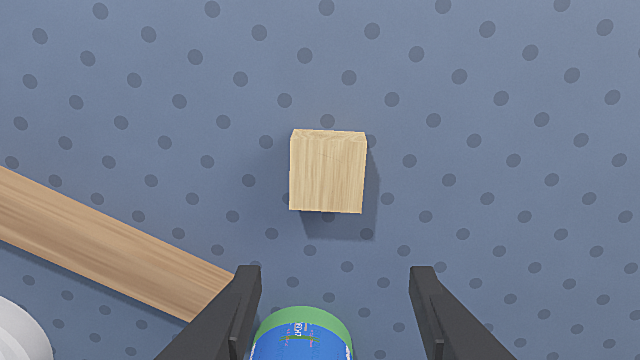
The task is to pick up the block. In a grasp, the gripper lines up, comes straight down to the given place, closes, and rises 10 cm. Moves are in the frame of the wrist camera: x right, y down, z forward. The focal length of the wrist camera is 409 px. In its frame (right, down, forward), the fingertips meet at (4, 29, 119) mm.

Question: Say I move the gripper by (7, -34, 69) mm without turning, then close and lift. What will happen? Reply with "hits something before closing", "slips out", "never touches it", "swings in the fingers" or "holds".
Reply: never touches it

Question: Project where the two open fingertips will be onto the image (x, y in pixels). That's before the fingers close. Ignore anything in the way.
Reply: (297, 169) and (391, 169)

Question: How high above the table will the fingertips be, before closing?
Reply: 27 mm
